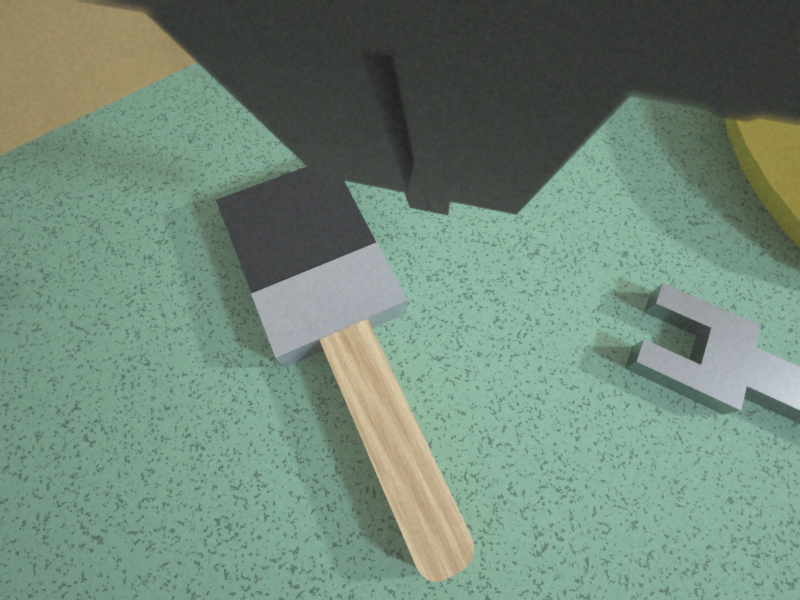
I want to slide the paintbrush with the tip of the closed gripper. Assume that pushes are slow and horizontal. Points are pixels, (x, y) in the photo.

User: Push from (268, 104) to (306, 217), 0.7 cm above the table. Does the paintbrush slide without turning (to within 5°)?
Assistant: Yes.
